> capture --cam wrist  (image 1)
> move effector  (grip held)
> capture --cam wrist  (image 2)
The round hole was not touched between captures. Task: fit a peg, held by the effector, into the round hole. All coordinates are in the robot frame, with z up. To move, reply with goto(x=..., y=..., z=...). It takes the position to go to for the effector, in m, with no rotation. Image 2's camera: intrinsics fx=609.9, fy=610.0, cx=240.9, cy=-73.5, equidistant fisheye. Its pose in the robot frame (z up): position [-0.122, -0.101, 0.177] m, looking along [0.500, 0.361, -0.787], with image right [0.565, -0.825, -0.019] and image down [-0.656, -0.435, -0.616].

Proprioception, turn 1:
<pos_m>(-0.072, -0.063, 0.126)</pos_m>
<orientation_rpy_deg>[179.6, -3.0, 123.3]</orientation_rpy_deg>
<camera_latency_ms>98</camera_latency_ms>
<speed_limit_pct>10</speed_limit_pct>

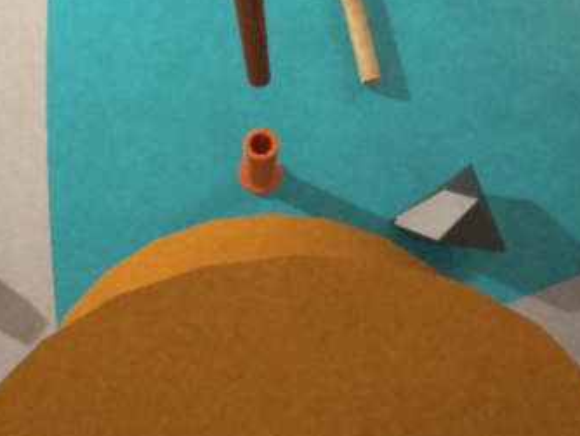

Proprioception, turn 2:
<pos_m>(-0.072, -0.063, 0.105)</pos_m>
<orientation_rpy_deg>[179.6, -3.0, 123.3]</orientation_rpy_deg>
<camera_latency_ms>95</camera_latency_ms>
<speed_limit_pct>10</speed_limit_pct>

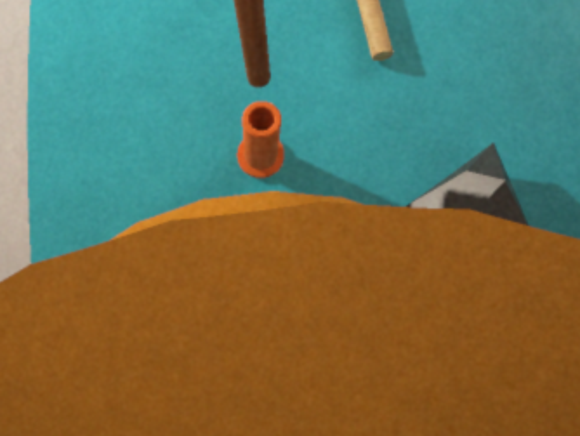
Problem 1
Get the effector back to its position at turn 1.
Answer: goto(x=-0.072, y=-0.063, z=0.126)
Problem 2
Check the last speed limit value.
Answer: 10%
